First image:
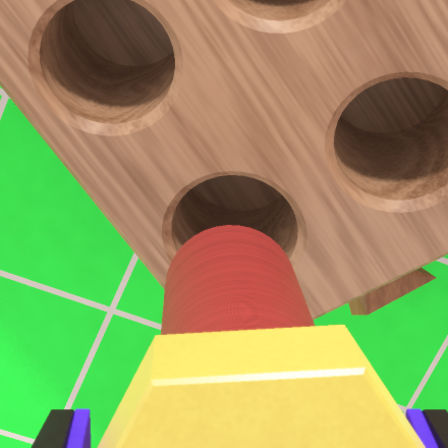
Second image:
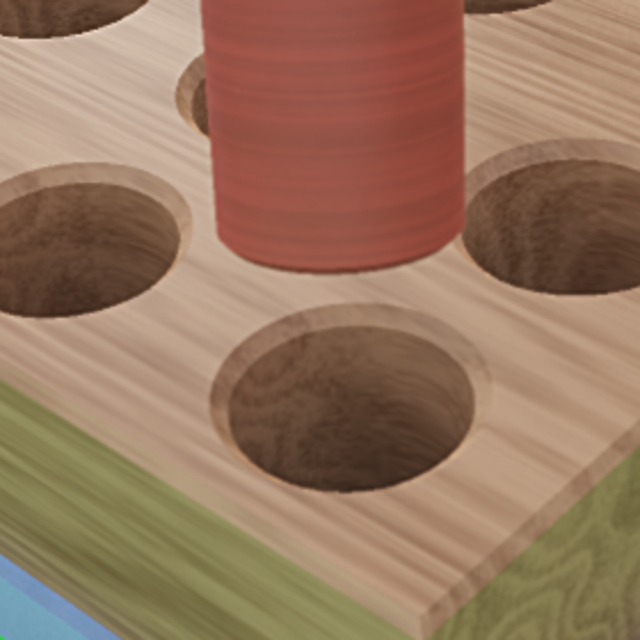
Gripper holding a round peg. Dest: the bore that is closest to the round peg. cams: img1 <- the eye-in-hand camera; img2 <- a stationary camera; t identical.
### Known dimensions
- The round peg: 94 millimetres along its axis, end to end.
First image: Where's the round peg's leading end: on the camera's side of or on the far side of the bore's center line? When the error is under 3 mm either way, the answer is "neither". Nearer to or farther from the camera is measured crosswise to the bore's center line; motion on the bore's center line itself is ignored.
neither
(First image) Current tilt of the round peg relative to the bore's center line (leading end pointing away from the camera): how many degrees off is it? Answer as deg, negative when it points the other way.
17.2
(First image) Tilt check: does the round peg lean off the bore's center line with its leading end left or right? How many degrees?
Left, 3.9°
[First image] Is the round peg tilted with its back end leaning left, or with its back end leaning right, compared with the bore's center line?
Right
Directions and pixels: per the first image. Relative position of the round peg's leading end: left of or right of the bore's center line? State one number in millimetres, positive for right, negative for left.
0
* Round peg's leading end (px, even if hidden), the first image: [230, 287]
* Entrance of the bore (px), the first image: [233, 235]
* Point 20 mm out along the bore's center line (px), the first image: [229, 285]
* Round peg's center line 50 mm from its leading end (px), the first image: [243, 383]
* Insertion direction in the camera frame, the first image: [0.09, -0.46, 0.89]
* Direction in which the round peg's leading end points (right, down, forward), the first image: [0.00, -0.18, 0.98]
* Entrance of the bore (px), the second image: [350, 393]
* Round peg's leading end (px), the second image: [340, 234]
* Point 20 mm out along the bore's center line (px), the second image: [341, 256]
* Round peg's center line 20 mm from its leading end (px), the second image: [333, 50]
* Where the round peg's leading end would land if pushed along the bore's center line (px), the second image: [350, 387]
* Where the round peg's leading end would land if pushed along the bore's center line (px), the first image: [235, 232]
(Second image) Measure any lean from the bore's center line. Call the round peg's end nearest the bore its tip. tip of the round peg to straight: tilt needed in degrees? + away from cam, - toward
+17.6°
